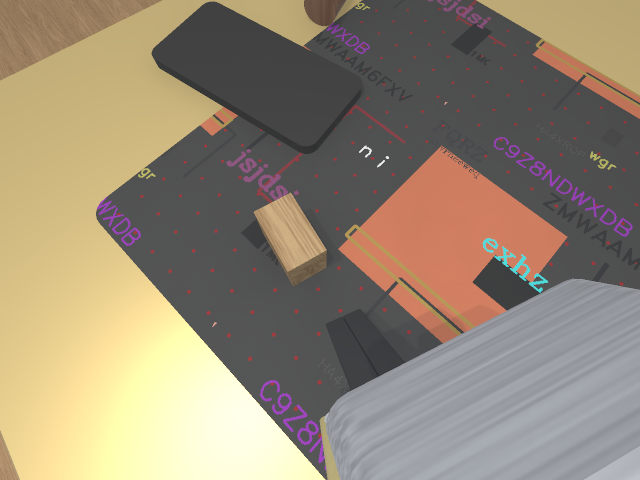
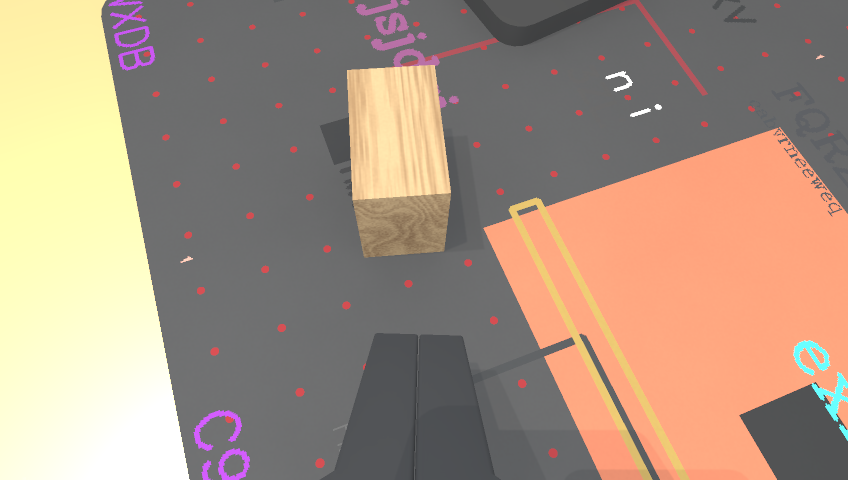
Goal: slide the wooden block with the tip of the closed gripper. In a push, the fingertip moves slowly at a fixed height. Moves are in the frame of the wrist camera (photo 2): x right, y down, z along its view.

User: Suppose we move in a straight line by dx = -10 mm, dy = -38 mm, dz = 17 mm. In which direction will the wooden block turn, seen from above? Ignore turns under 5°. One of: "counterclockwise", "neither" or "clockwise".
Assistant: clockwise

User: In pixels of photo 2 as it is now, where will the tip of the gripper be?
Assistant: (374, 201)

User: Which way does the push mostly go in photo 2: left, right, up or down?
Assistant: up

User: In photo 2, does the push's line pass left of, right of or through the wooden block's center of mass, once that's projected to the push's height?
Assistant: Left of it

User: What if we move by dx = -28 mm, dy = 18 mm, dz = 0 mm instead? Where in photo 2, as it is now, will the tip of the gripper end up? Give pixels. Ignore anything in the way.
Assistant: (275, 479)

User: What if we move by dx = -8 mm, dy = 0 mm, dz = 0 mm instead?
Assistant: (376, 386)

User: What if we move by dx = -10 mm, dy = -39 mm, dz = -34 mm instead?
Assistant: (340, 162)
